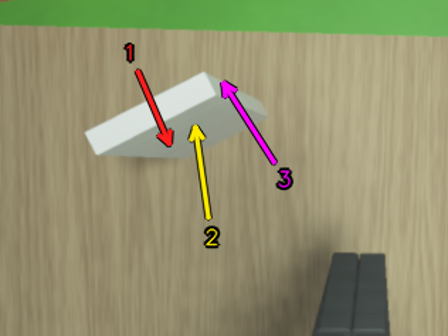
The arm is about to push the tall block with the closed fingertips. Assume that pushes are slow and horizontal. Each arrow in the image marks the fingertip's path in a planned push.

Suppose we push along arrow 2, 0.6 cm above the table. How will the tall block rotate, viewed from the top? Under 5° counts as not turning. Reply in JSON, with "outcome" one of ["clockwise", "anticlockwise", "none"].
{"outcome": "clockwise"}
